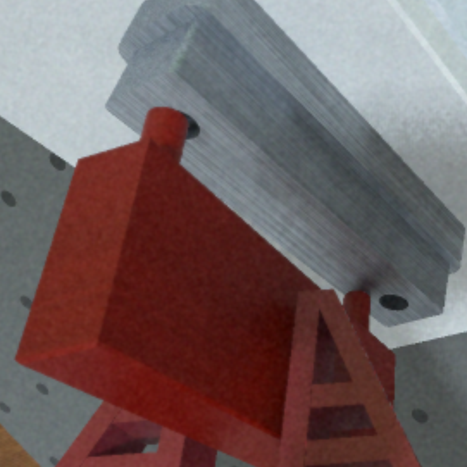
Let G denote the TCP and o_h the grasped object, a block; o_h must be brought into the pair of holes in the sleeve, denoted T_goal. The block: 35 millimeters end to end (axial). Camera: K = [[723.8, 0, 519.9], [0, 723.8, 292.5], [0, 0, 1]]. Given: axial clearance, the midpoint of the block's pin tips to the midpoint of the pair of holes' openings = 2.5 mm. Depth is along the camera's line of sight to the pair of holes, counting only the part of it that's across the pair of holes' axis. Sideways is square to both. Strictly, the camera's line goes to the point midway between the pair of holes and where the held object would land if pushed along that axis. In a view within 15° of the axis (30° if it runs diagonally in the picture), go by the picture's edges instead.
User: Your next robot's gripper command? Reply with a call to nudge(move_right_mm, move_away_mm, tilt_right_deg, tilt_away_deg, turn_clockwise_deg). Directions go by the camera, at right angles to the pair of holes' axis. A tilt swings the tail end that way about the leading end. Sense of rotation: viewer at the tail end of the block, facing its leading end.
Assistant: nudge(3.3, 3.1, -8, 0, -11)

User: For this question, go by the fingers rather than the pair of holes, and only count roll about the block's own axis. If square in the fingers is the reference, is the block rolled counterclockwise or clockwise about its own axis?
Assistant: counterclockwise
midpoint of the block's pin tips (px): x=280, y=222
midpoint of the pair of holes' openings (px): x=302, y=227
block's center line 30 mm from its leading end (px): x=256, y=409
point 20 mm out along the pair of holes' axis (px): x=270, y=336
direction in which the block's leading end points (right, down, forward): [-0.06, -0.86, 0.50]
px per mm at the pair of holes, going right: 6.6
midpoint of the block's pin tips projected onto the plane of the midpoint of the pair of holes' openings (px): x=284, y=209
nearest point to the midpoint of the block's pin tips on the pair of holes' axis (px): x=298, y=239
